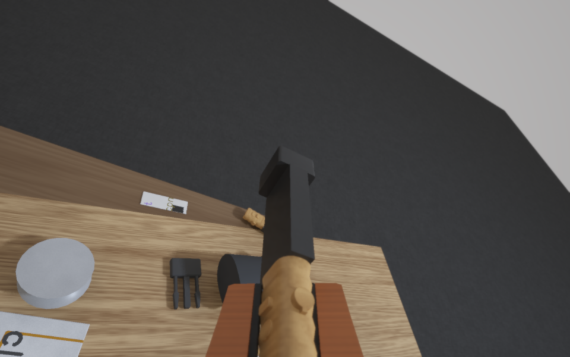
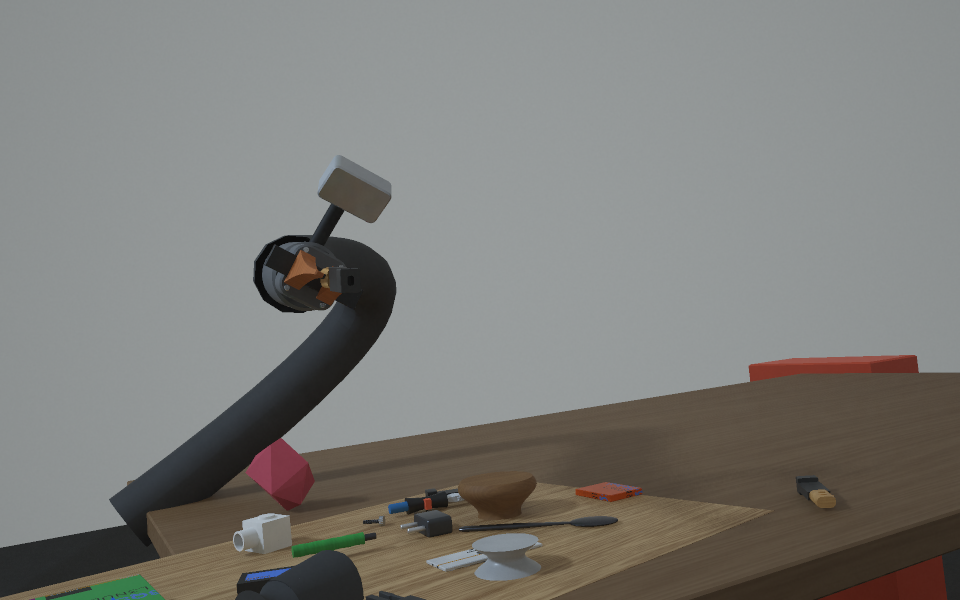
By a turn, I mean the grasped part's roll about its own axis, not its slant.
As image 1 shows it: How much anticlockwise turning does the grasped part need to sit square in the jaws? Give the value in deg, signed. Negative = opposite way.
30
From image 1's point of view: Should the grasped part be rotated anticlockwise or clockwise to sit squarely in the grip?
Anticlockwise
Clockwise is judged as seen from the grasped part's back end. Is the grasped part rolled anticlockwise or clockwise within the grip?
Clockwise
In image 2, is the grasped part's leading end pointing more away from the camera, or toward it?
Toward
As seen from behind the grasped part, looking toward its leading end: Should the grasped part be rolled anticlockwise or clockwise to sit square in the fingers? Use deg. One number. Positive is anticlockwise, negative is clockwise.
30
